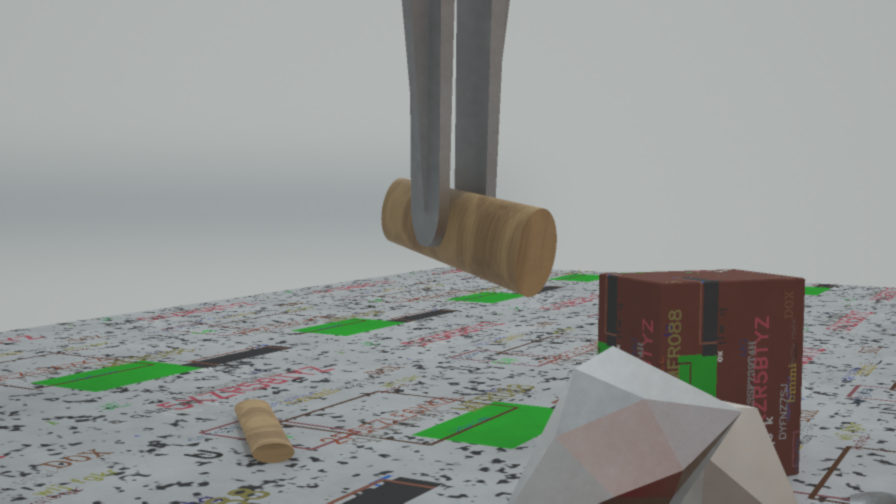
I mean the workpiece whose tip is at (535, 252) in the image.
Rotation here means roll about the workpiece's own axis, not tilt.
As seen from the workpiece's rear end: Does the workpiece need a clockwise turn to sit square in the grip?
Yes
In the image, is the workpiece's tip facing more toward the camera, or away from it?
Toward
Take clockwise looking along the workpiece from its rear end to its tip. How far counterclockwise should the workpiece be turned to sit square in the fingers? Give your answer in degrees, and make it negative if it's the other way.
-8.6
